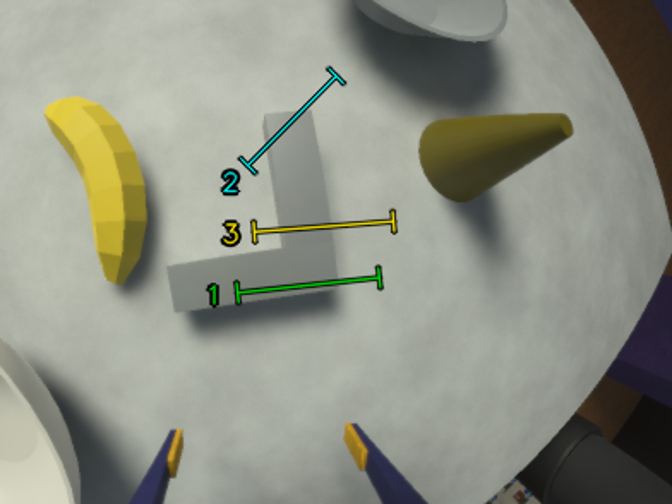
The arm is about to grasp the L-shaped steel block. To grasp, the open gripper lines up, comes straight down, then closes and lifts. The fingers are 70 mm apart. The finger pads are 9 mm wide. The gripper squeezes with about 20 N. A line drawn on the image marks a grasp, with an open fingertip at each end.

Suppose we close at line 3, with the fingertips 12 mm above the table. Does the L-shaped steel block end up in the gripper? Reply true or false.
true
